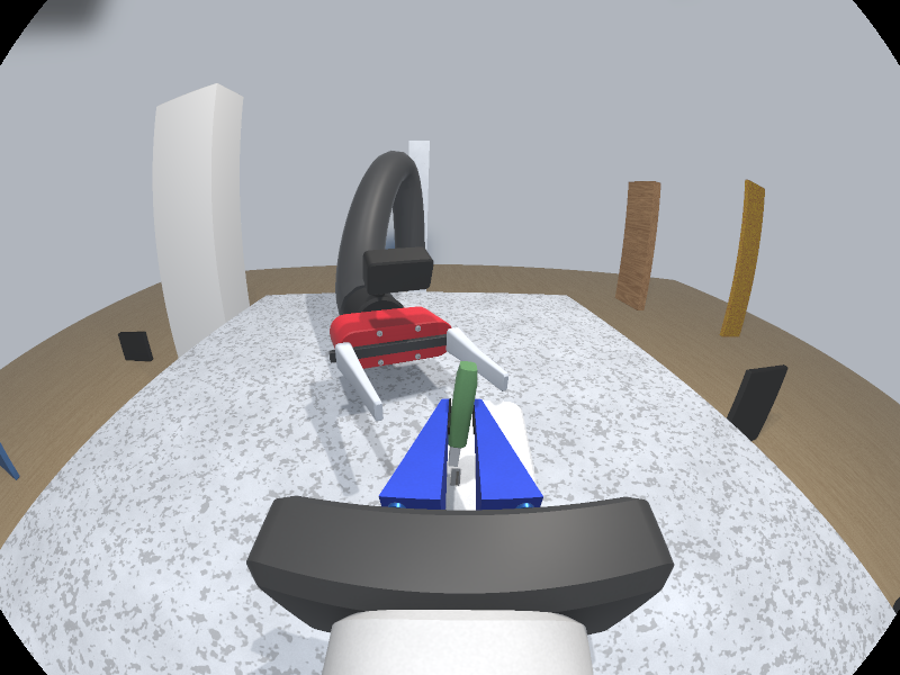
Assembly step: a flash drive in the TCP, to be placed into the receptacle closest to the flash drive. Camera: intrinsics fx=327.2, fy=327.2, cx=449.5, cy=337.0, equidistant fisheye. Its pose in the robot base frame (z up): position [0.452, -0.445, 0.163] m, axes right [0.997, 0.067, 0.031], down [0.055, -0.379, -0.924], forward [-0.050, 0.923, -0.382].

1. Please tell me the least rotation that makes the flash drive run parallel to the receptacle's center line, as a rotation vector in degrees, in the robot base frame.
[9, -5, 0]
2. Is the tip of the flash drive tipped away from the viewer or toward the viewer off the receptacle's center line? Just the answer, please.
Toward
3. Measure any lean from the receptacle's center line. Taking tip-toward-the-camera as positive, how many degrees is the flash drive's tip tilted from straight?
9 degrees
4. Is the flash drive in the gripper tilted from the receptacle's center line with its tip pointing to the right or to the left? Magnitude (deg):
Left, 5 degrees
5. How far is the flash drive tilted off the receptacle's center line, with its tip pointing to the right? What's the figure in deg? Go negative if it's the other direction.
-5
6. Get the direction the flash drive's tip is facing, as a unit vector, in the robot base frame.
[-0.09, -0.16, -0.98]
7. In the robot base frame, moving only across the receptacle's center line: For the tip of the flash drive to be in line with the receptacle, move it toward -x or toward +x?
+x
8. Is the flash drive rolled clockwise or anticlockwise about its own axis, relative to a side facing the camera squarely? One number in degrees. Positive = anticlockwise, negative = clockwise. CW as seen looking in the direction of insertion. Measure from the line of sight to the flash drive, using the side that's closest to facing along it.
5
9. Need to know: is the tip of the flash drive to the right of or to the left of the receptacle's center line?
Left
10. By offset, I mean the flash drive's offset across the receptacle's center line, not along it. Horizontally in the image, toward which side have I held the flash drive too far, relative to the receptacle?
The left.
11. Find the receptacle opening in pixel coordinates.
[455, 476]
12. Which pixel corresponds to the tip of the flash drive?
[453, 459]
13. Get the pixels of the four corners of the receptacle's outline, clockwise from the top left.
[451, 468], [460, 468], [459, 485], [450, 485]
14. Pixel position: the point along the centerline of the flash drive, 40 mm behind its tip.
[465, 385]
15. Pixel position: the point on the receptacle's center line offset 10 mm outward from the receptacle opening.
[456, 463]
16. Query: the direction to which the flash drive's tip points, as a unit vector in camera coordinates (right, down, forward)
[-0.13, 0.96, 0.23]
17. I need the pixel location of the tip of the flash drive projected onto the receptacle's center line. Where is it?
[456, 460]
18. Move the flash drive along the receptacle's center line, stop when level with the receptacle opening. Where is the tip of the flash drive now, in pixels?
[452, 476]
